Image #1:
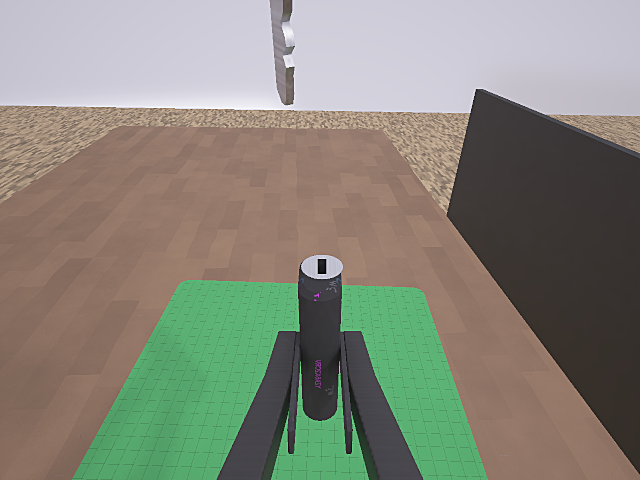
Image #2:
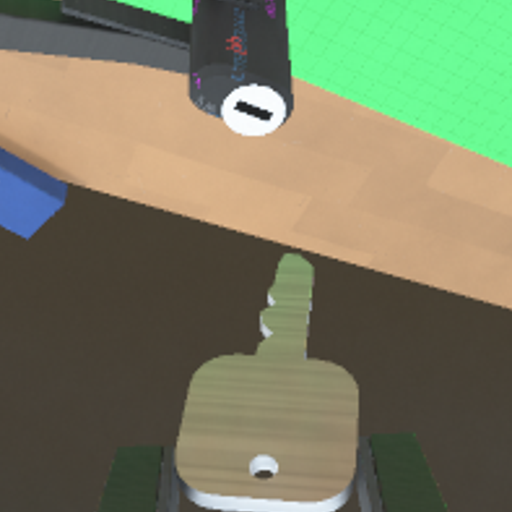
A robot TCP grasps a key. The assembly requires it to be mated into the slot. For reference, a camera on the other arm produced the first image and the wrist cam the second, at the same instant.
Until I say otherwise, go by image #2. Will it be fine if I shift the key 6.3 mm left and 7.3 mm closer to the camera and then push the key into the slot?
Not yet. That move goes the wrong way. Tilt the key's tail end 8 deg right and 5 deg farther from the camera, pivoting on its tip. Twist it 28 deg clockwise, as seen from its tail end. Move the key 6.3 mm left and 7.3 mm farther from the camera. Then slide it straight in.
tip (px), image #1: (287, 103)
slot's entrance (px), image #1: (322, 266)
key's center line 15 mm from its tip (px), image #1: (283, 41)
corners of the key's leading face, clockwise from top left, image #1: (281, 102), (289, 101), (293, 104), (285, 105)
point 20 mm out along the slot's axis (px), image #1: (322, 213)
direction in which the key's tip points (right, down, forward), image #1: [0.01, 0.76, 0.65]
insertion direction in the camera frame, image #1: [0.00, 0.85, 0.52]
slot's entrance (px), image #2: (253, 110)
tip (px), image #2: (291, 258)
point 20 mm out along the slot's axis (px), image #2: (255, 170)
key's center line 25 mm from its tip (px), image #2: (278, 365)
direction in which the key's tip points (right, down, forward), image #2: [0.12, -0.62, 0.77]
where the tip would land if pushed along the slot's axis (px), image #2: (280, 82)
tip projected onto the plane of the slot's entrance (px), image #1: (294, 263)
